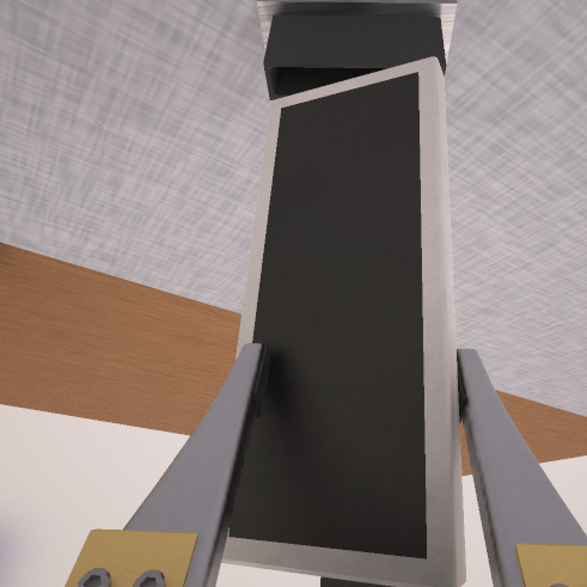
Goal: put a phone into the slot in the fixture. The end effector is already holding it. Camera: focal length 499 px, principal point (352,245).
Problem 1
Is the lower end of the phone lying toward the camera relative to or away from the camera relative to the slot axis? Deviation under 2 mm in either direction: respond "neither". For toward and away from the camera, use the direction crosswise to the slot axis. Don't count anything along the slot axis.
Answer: Toward
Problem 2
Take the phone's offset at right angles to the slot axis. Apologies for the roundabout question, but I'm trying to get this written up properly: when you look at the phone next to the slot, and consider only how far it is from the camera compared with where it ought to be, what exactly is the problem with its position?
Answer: It's too close to the camera
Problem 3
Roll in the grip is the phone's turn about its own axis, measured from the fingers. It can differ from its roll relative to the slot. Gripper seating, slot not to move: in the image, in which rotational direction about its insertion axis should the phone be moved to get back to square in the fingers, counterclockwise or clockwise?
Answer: Clockwise
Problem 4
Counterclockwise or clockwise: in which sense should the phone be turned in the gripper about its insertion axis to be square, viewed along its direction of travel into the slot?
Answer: Clockwise
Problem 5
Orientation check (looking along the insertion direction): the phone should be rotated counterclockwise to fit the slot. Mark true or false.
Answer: False
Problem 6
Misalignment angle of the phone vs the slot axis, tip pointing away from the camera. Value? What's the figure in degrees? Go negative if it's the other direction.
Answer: -10
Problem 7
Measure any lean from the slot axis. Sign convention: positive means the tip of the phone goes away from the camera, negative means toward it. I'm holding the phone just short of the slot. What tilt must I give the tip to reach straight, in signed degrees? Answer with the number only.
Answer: 10
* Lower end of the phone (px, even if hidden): (353,88)
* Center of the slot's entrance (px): (354,83)
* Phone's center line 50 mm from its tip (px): (346,239)
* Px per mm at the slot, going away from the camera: 2.5
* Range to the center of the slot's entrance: 17.3 cm
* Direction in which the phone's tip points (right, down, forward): [0.04, -0.91, 0.41]
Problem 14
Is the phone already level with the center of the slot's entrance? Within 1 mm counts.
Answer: No
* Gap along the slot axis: 12.9 mm
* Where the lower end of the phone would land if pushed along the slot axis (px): (354,61)
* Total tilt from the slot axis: 10°
